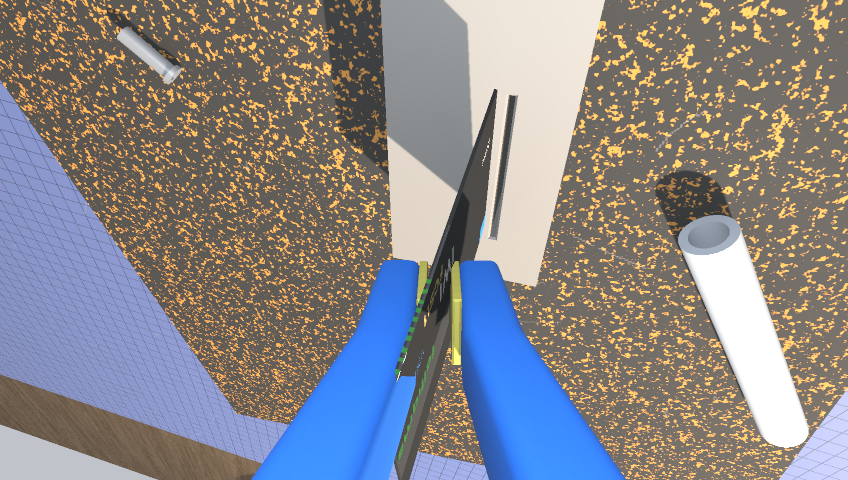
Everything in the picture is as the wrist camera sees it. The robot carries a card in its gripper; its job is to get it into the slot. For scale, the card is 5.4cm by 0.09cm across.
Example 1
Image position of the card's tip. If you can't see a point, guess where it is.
x=488, y=166

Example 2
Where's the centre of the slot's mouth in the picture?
x=500, y=175

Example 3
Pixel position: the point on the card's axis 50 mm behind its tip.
x=443, y=308

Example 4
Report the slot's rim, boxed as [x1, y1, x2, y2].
[489, 97, 515, 237]

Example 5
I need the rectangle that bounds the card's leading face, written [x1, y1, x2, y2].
[482, 93, 497, 222]

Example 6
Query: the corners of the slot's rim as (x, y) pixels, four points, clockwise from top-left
x=508, y=97, x=515, y=98, x=495, y=237, x=489, y=236

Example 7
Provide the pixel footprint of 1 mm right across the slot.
3.2

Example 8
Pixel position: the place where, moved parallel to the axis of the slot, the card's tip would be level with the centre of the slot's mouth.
x=493, y=151

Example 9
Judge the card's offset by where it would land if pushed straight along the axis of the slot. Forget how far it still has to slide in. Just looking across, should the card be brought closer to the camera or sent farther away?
farther away

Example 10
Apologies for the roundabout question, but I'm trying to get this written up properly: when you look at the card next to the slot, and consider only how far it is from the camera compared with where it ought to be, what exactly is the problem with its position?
It's too close to the camera

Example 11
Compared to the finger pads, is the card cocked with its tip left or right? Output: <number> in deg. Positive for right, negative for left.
16

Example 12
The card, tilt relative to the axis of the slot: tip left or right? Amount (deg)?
Right, 1°

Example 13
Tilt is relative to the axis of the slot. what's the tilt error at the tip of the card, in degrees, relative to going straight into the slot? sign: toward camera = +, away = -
+8°
